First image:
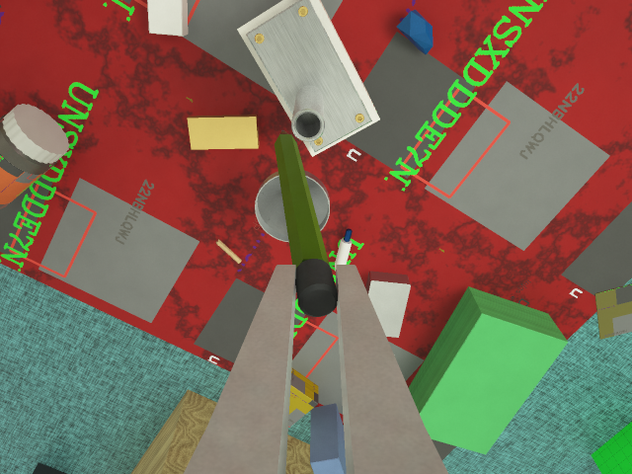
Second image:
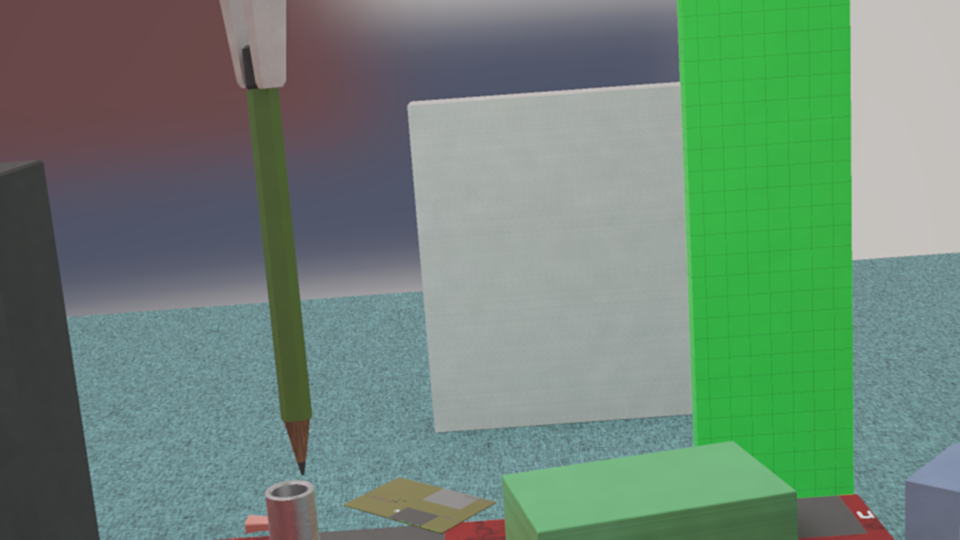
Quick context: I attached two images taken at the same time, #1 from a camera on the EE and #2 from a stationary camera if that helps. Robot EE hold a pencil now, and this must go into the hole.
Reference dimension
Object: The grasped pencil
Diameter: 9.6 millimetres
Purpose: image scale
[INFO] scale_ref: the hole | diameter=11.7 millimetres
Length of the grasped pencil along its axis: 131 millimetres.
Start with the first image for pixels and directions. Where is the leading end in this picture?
[282, 130]

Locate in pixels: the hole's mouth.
[308, 125]

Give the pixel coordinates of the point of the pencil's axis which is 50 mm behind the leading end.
[291, 172]

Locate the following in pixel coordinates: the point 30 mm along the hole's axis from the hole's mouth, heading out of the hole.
[307, 143]

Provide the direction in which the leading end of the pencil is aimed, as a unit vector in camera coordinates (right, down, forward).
[-0.12, -0.48, 0.87]

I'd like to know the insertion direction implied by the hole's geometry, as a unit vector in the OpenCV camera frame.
[0.00, -0.44, 0.90]

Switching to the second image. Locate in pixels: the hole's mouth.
[289, 489]

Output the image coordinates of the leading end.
[302, 475]

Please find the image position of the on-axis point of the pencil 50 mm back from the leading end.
[285, 313]

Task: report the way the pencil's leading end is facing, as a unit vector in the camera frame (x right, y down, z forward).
[0.09, 0.99, 0.08]

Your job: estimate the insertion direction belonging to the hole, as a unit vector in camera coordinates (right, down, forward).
[0.07, 0.98, 0.21]

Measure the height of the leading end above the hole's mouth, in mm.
7.9 mm

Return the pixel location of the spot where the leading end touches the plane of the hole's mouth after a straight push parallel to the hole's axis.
[305, 499]

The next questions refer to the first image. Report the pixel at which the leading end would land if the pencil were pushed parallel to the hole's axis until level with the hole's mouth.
[283, 126]

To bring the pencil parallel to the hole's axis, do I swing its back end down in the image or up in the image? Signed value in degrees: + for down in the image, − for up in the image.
-3.1

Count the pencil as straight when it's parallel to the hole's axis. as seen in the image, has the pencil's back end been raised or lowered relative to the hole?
it's been lowered.

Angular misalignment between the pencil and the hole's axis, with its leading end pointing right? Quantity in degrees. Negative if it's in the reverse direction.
-6.9

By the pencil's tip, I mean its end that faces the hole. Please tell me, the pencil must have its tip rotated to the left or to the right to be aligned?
To the right.

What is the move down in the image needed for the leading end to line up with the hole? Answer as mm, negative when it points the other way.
-0.4

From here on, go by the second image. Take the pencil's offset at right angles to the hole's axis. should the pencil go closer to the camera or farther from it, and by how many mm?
farther from the camera, 10.3 mm
